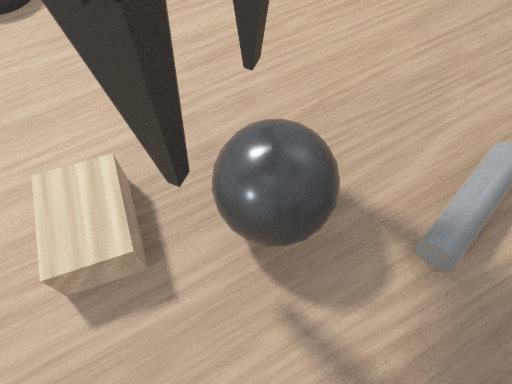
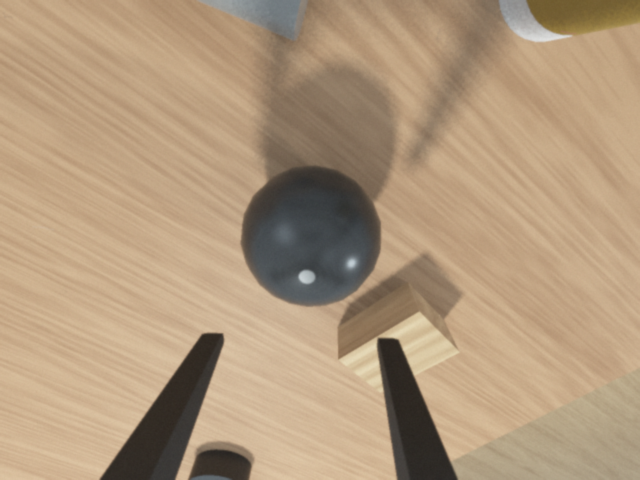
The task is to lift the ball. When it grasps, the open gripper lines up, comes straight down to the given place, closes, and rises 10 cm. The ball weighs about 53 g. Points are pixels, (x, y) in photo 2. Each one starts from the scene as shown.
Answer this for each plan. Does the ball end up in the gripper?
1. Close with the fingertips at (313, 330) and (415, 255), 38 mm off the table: No.
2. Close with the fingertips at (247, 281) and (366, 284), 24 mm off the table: No.
